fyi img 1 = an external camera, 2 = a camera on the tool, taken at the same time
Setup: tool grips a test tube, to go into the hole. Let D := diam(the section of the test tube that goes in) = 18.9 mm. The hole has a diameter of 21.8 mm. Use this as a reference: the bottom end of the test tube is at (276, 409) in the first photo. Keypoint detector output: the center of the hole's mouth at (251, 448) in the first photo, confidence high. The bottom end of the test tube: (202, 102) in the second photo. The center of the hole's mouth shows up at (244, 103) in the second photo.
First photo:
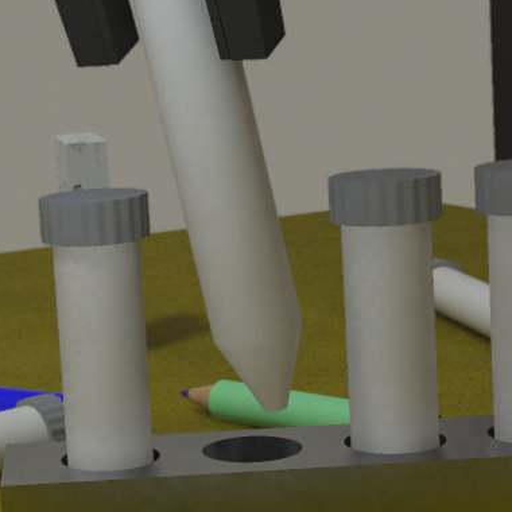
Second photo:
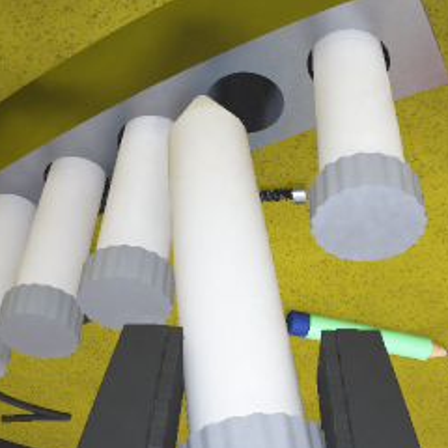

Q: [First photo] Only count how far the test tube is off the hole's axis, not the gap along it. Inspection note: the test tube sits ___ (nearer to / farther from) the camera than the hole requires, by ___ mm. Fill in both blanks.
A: Nearer to, 12.7 mm
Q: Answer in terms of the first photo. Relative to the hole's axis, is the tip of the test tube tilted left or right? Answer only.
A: right
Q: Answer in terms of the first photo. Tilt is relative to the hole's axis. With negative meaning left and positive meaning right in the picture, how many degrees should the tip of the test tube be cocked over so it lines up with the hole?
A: -10°
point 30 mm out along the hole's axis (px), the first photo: (244, 314)
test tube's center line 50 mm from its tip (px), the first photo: (222, 179)
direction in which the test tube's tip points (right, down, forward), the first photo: [0.25, 0.96, 0.13]
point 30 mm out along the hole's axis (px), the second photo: (239, 177)
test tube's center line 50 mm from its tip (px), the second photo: (219, 239)
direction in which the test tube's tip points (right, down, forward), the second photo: [-0.18, -0.83, 0.53]
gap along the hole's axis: 11.9 mm
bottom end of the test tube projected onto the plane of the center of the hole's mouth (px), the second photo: (206, 76)
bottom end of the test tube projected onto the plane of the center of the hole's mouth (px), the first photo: (279, 463)
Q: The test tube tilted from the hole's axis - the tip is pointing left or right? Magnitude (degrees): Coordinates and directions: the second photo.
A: left, 8°
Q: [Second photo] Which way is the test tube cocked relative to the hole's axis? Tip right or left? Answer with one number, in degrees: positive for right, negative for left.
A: -8
